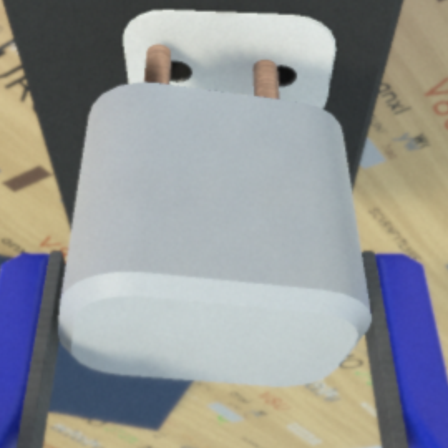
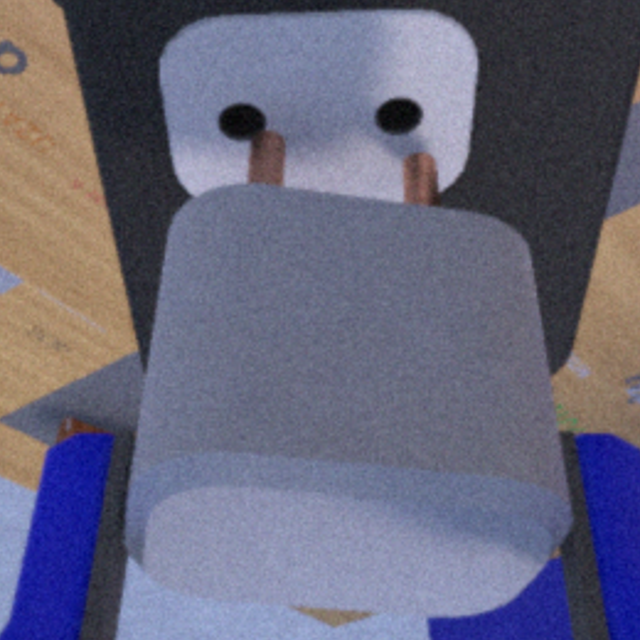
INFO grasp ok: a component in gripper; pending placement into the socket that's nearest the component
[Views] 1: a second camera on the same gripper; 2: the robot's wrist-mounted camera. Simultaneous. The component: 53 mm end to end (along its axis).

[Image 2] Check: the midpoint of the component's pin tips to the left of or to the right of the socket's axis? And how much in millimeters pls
2.6 mm right
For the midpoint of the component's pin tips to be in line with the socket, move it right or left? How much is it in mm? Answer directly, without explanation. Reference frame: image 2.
2.6 mm left
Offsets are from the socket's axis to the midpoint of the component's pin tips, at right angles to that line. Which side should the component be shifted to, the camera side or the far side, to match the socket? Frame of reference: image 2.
The camera side, 4.7 mm.
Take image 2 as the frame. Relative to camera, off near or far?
Far
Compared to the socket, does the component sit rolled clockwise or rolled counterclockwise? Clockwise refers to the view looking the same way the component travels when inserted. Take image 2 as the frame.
clockwise
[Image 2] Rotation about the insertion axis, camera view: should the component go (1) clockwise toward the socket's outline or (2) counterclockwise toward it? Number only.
2
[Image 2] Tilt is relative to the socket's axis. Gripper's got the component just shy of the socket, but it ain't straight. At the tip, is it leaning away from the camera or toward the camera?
Toward
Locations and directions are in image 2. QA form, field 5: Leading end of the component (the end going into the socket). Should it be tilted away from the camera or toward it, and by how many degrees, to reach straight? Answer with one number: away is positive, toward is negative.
3°
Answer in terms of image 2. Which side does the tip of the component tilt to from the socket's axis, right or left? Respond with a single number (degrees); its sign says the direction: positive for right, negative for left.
+4
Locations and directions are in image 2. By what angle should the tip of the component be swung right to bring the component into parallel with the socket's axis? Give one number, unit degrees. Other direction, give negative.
-4
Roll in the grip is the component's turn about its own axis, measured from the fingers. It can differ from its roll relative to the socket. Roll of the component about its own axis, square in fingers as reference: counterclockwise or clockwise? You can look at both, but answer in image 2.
clockwise
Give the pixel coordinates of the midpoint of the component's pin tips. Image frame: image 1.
[212, 58]
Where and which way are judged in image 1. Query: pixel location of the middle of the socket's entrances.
[228, 73]
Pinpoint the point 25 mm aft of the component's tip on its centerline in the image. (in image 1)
[212, 172]
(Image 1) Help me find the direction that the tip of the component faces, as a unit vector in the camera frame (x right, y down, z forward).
[0.00, -0.73, 0.68]
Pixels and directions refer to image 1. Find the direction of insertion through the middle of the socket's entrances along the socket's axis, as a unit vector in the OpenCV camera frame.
[0.06, -0.77, 0.64]
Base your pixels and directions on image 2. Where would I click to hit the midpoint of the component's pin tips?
[344, 151]
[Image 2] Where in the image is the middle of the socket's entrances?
[320, 119]
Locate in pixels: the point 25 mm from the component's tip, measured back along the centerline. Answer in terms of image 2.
[344, 311]
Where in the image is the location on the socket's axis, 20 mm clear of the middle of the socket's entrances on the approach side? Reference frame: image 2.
[328, 236]
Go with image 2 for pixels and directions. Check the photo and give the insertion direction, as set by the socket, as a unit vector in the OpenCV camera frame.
[-0.06, -0.70, 0.71]
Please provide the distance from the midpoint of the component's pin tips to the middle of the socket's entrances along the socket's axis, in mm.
0.7
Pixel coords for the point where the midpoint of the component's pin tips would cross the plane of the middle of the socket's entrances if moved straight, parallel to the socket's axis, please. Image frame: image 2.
[344, 147]
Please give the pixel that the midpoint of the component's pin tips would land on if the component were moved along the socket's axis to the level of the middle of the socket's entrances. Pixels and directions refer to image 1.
[212, 55]
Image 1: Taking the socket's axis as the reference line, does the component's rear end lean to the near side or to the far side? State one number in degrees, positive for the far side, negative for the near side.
-3
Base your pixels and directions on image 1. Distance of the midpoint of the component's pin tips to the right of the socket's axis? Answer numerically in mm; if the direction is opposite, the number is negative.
-3.0
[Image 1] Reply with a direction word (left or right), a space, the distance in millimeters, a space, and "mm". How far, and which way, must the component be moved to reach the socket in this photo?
right 3.0 mm
